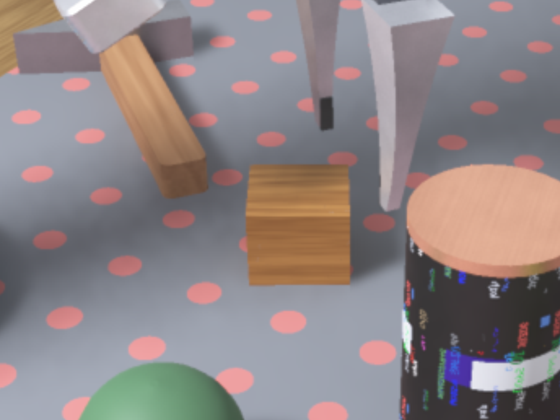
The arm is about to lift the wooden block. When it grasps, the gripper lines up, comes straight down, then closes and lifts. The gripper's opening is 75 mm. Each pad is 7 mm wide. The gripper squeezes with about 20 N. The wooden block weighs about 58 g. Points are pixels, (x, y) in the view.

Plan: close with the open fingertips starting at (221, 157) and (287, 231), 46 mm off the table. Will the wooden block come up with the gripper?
No
